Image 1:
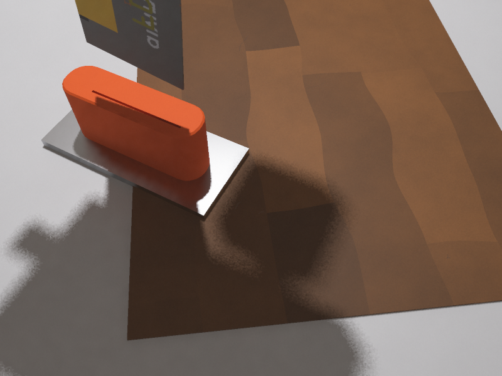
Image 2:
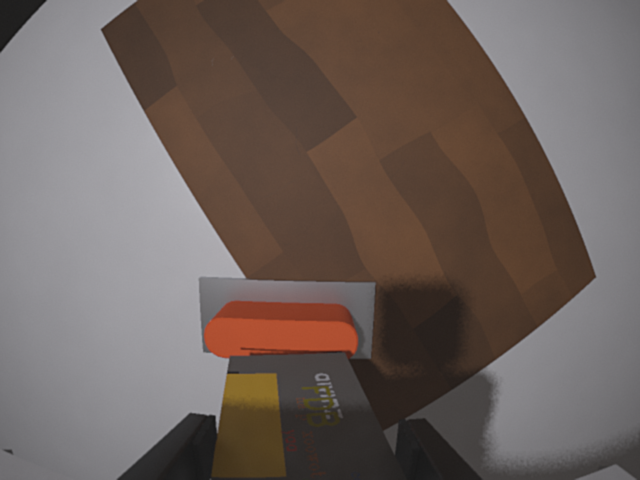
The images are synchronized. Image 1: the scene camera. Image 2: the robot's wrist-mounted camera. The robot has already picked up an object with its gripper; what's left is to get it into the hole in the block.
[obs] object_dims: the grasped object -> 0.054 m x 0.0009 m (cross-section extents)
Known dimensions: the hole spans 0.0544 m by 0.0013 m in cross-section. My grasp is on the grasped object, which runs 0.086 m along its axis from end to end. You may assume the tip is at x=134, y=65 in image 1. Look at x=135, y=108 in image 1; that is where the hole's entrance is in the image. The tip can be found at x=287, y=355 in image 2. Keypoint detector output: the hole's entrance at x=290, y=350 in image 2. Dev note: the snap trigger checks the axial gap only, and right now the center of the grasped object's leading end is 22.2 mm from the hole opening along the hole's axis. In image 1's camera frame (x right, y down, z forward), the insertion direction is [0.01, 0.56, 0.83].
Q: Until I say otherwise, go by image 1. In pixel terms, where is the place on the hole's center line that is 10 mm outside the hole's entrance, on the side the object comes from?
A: x=130, y=94

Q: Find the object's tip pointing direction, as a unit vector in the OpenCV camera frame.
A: [-0.09, 0.46, 0.88]

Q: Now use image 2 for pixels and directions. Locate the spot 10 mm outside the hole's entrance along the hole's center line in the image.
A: x=289, y=358

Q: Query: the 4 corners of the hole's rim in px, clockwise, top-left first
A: x=242, y=347, x=340, y=350, x=340, y=352, x=242, y=349

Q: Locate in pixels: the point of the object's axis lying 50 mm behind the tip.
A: x=297, y=420

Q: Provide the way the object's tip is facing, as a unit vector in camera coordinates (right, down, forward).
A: [-0.15, -0.17, 0.97]

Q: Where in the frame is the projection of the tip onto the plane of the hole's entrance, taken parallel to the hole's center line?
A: x=290, y=338

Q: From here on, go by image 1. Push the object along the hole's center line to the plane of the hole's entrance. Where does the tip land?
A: x=143, y=99

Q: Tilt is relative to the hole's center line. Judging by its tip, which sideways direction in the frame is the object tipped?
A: Left

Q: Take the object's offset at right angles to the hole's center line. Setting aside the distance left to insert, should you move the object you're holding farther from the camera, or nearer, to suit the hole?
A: Nearer

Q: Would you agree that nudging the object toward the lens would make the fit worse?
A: No

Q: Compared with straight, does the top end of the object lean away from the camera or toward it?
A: toward
